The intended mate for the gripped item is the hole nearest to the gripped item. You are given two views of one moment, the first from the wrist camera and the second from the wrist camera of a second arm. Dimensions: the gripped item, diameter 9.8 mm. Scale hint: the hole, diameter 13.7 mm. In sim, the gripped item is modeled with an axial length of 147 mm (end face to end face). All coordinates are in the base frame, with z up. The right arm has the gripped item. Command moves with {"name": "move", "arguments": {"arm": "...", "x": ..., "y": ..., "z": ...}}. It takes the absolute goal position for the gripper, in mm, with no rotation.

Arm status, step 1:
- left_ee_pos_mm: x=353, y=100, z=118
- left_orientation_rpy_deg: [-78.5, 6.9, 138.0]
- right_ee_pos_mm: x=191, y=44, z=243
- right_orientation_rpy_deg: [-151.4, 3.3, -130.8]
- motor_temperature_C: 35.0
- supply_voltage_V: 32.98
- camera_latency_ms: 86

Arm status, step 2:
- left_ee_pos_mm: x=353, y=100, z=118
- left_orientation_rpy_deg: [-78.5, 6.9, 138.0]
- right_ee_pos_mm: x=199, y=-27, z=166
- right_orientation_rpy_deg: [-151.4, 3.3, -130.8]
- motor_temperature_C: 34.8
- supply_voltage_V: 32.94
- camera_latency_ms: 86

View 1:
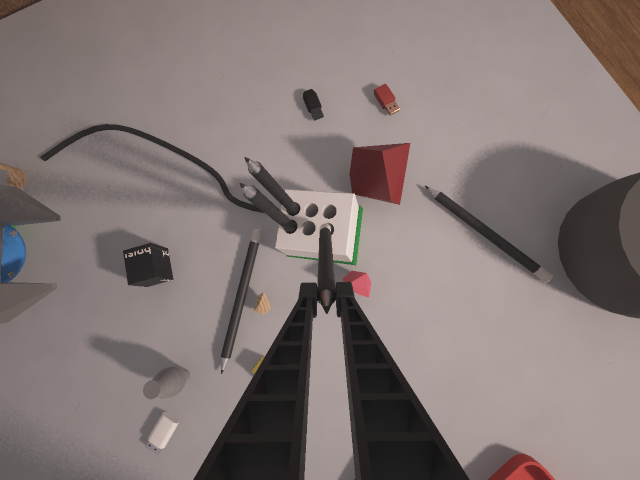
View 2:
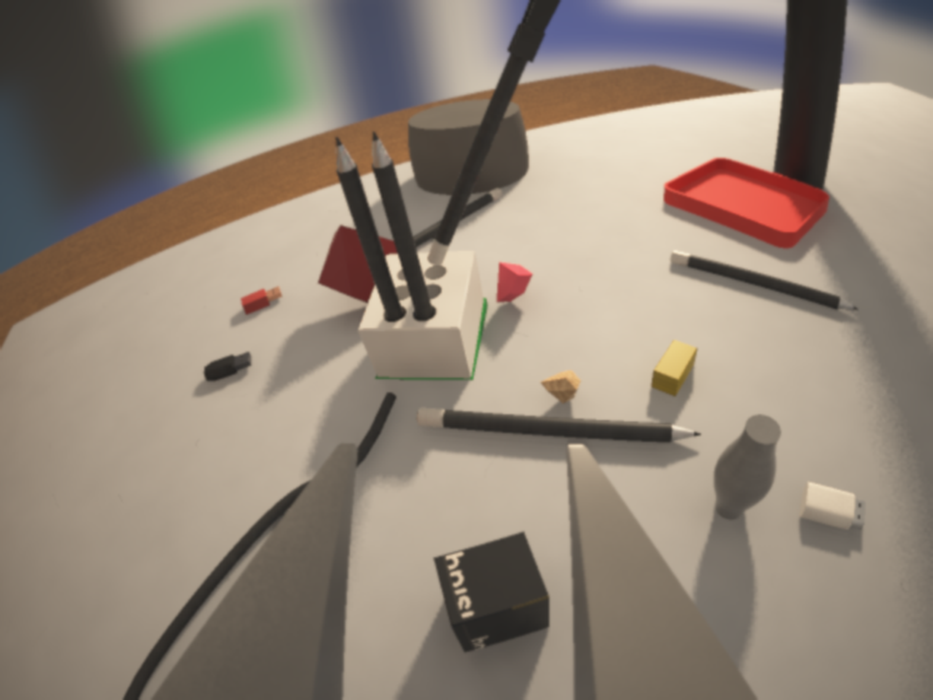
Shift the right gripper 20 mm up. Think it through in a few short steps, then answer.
Now at x=199, y=-27, z=166
Move by x=0, y=0, z=20
x: 199 + 0 = 199
y: -27 + 0 = -27
z: 166 + 20 = 186
=> {"name": "move", "arguments": {"arm": "right", "x": 199, "y": -27, "z": 186}}

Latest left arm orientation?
[-78.5, 6.9, 138.0]
